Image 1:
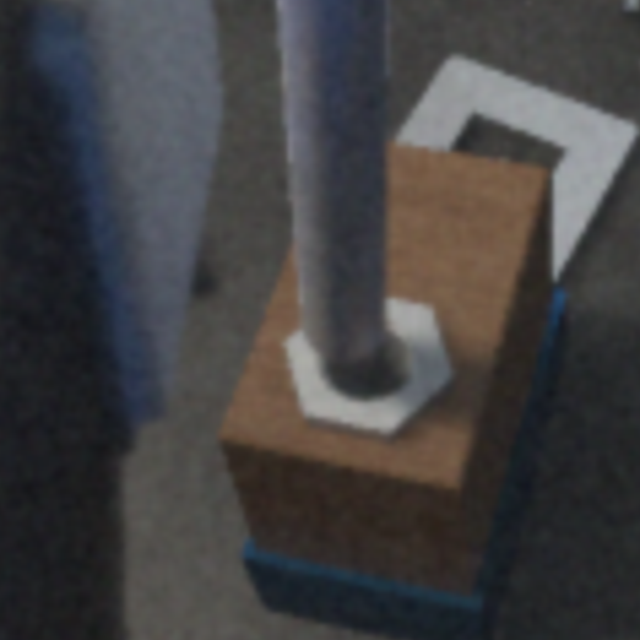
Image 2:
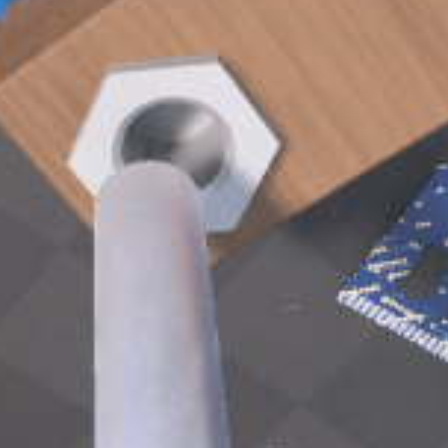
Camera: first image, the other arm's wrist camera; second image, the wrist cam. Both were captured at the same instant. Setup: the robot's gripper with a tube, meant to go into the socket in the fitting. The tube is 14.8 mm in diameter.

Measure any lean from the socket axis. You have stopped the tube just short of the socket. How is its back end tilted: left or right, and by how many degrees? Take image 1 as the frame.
Right, 4.0°

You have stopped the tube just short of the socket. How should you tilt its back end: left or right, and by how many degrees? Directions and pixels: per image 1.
Left, 4.0°

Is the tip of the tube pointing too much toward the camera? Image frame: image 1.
No

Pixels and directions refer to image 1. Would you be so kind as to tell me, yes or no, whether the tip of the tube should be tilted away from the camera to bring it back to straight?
No

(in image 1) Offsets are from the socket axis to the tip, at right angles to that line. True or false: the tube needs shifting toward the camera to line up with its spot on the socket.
False

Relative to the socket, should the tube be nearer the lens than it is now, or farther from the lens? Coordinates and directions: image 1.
Farther
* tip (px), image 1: (344, 323)
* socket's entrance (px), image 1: (368, 359)
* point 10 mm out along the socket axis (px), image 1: (362, 328)
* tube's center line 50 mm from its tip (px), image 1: (338, 155)
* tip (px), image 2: (148, 206)
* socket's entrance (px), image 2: (173, 153)
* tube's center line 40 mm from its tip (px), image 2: (158, 387)
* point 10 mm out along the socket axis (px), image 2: (175, 181)
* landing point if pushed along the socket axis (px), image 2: (147, 159)
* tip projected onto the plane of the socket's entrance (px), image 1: (354, 374)

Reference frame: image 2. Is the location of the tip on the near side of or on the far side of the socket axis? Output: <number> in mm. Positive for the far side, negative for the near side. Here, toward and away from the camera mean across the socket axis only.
0.8
